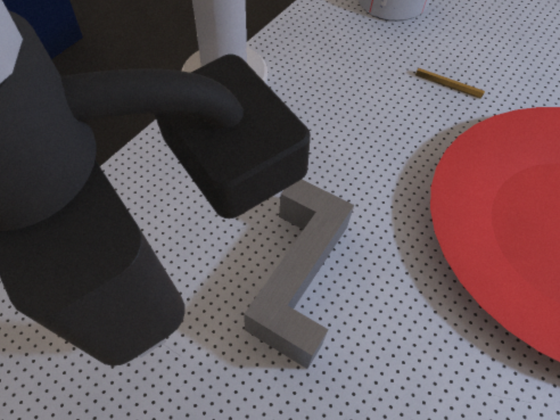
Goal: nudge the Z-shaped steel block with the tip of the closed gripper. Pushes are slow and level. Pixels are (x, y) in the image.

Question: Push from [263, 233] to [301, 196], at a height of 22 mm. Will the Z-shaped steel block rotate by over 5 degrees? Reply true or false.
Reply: true
